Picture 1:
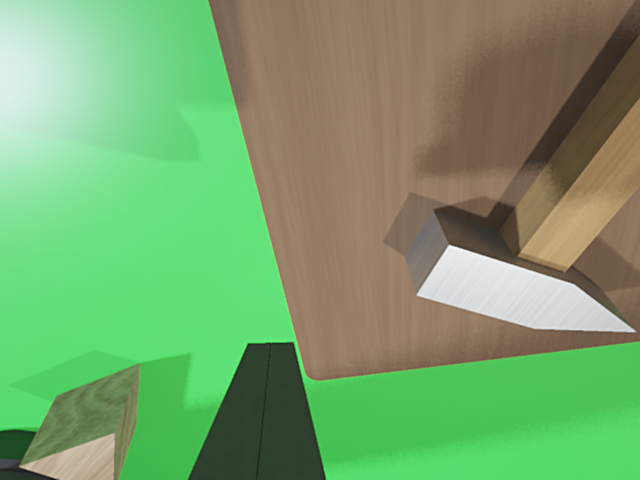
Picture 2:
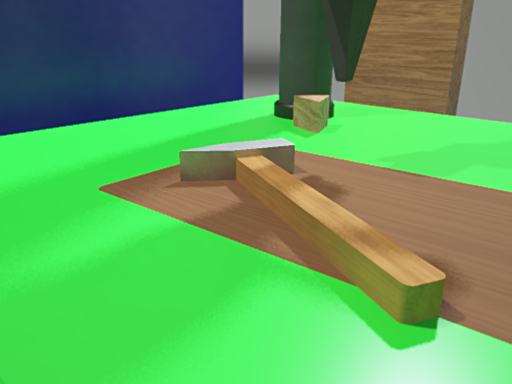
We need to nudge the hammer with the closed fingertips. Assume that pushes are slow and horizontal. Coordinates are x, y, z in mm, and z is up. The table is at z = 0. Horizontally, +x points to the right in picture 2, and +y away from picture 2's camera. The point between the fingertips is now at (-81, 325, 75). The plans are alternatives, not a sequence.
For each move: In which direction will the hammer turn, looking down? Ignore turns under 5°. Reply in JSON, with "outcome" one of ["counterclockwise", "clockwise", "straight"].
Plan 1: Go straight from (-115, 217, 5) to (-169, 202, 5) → {"outcome": "clockwise"}
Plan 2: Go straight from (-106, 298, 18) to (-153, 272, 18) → {"outcome": "straight"}
